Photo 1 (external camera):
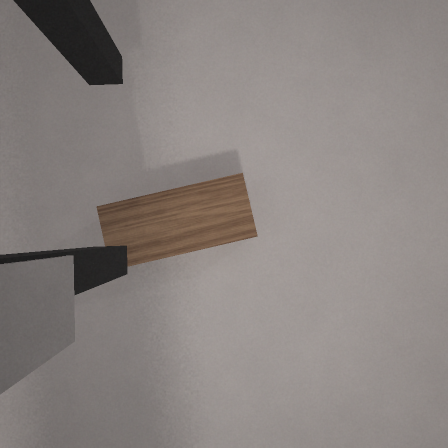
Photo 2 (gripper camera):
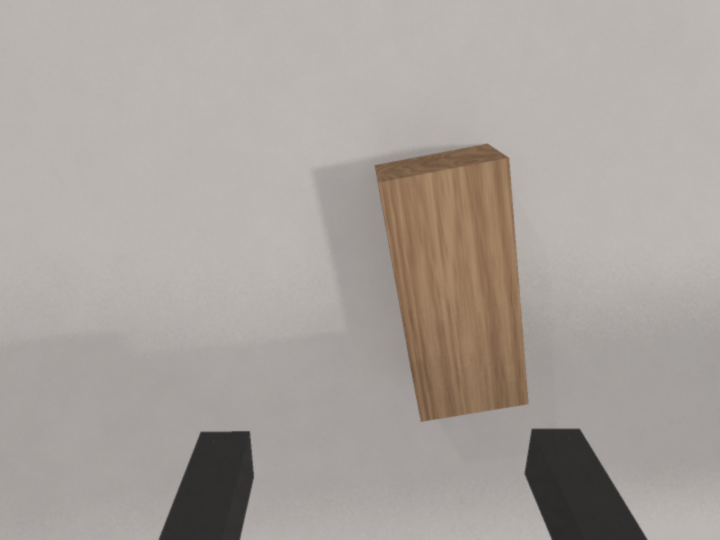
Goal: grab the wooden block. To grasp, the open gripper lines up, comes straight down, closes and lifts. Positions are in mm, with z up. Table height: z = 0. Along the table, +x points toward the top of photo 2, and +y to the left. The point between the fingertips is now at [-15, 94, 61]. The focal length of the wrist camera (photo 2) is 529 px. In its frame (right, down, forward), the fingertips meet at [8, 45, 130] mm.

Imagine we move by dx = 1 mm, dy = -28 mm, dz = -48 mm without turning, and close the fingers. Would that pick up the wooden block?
Yes.

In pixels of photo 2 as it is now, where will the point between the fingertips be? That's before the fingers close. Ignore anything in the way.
[463, 347]

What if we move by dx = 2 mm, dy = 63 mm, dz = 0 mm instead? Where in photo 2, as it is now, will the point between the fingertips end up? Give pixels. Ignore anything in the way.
[130, 448]

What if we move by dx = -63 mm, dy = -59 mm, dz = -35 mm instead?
[544, 522]

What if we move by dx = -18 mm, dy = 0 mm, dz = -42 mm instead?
[378, 406]
